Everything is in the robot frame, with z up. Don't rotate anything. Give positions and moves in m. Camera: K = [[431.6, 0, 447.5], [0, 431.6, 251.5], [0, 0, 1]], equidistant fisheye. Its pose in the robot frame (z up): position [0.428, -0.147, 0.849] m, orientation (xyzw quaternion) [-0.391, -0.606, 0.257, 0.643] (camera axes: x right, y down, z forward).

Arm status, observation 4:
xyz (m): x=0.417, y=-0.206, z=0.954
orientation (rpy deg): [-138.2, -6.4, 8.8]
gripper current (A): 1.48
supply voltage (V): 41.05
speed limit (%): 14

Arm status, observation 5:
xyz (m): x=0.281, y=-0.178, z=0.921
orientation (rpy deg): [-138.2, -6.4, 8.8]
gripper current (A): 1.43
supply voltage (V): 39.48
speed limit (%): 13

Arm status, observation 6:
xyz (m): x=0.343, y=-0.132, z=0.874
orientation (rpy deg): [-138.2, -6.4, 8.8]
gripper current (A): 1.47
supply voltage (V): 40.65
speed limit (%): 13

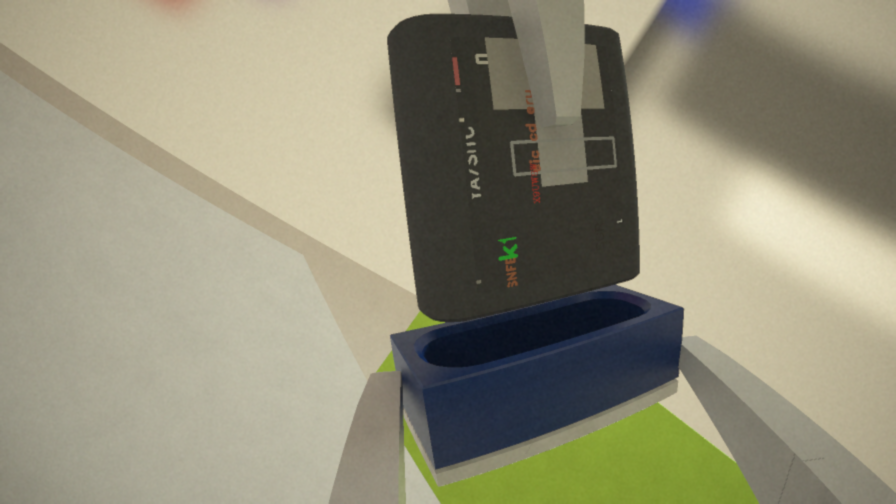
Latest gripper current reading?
1.47 A
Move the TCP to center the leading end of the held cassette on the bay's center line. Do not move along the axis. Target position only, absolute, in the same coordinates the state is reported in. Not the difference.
x=0.343, y=-0.132, z=0.874
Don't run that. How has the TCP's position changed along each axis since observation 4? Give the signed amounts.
x=-0.074, y=0.074, z=-0.080
